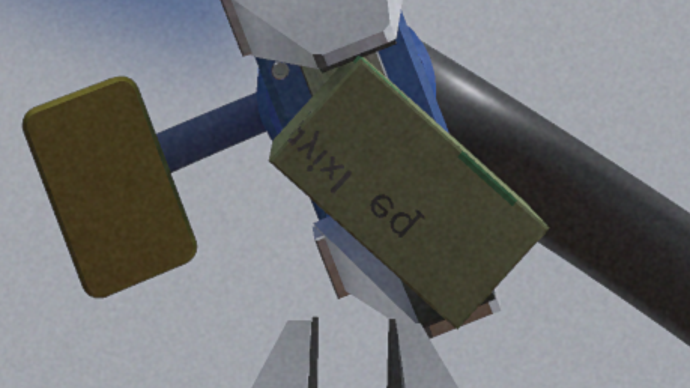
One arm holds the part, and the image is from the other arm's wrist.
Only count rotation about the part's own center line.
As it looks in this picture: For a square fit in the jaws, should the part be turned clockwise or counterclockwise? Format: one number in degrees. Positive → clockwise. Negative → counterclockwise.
27

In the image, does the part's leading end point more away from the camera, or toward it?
toward
